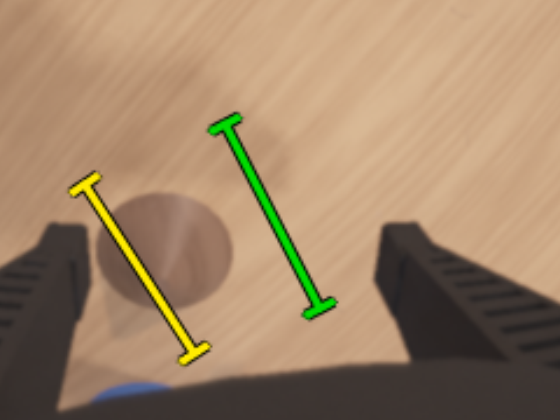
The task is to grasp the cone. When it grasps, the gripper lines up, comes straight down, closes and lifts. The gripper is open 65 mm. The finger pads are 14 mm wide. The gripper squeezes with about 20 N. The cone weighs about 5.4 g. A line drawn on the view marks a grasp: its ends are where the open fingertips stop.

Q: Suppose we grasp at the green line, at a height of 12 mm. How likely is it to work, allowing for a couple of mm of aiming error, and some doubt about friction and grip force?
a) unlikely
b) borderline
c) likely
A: a
